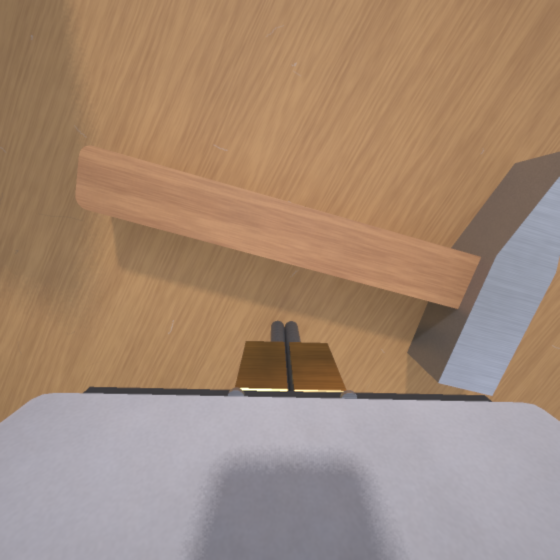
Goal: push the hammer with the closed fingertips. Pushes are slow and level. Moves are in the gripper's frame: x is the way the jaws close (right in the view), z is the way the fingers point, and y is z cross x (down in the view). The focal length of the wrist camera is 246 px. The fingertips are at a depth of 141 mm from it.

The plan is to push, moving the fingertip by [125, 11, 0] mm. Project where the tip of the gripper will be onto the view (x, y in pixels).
[493, 356]

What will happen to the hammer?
It slides, and turns counterclockwise by about 50° (seen from above).

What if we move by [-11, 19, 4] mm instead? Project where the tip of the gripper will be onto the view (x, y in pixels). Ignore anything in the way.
[264, 359]
